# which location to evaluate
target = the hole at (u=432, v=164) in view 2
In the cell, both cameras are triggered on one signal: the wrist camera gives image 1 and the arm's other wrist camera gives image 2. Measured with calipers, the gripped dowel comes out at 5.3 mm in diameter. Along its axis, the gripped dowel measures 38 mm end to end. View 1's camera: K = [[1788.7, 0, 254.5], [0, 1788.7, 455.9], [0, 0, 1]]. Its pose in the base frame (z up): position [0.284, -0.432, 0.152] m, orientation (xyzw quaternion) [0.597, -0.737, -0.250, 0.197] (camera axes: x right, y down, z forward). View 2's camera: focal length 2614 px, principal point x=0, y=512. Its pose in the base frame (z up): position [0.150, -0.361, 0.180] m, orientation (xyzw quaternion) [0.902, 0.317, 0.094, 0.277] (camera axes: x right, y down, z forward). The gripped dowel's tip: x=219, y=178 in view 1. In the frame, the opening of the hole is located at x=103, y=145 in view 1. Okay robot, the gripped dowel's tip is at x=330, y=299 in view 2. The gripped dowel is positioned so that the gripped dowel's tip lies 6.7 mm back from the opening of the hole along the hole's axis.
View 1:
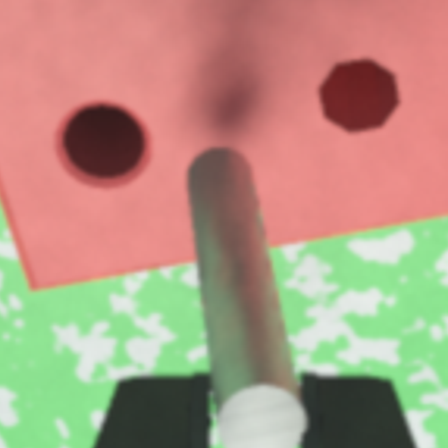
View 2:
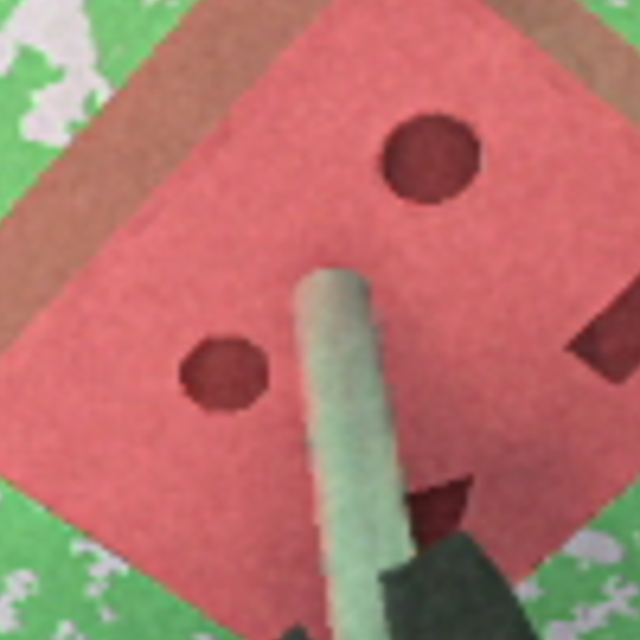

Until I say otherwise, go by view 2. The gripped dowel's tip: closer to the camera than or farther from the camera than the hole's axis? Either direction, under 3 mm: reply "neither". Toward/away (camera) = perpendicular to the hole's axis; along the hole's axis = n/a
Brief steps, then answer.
View 2: tip at x=330, y=299, hole at x=432, y=164
View 1: tip at x=219, y=178, hole at x=103, y=145
Let g be the gap along the axis, d the offset away from view 2's camera, and s the offset to the right in view 2
s ≈ -8.6 mm
In view 2 it looks 6.5 mm out along the axis: 0.47 g + 0.88 d + 0.05 s = 6.5
In view 1 it looks 0.9 mm out along the axis: 0.47 g - 0.87 d - 0.18 s = 0.9
Solving: g = 6.6 mm, d = 4.3 mm
So: farther

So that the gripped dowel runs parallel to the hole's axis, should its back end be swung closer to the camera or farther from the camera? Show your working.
If it were straight, the gripped dowel would be seen about 30° from end-on
It's seen about 38° from end-on
Its back end leans 38 - 30 = 8° farther from the camera, so its tip points closer to the camera
So: closer

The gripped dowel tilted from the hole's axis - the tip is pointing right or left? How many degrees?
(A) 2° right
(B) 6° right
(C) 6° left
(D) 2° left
A

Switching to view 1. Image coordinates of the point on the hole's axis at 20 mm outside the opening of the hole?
x=82, y=274

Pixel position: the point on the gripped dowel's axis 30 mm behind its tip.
x=250, y=358

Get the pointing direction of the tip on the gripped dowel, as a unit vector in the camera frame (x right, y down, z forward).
[-0.08, -0.51, 0.86]

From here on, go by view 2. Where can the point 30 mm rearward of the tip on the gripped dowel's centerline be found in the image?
x=376, y=618

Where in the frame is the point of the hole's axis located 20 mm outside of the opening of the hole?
x=475, y=313

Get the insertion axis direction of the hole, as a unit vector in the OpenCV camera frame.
[0.01, -0.56, 0.83]

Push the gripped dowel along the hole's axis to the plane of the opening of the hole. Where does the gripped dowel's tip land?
x=321, y=251

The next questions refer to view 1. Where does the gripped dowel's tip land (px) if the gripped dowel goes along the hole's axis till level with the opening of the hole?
x=221, y=138
